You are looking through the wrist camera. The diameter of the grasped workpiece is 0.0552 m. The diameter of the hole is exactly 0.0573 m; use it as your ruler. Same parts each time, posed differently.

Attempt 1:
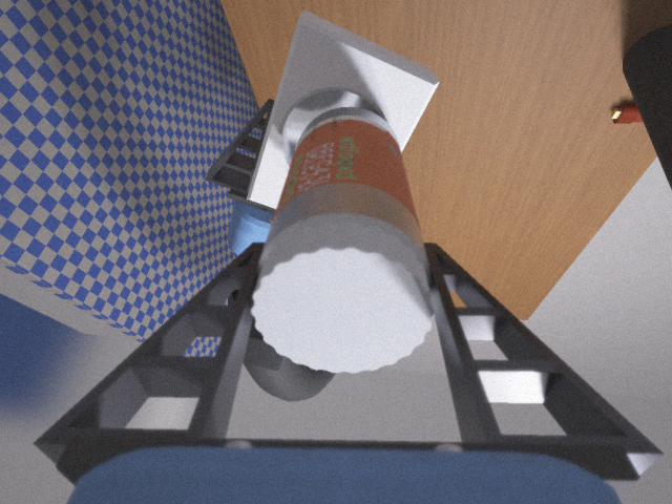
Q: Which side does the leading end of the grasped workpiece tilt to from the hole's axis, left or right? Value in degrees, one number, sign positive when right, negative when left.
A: +1
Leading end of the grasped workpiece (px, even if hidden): [348, 159]

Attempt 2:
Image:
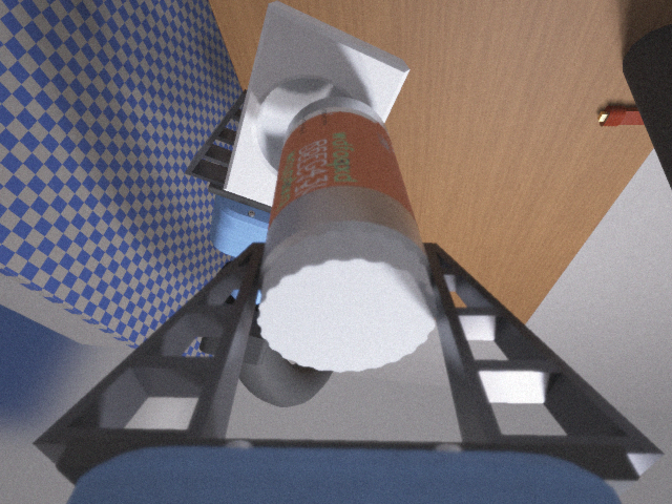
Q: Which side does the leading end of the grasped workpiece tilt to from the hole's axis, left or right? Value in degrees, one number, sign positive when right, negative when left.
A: -3
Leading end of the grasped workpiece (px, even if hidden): [336, 149]
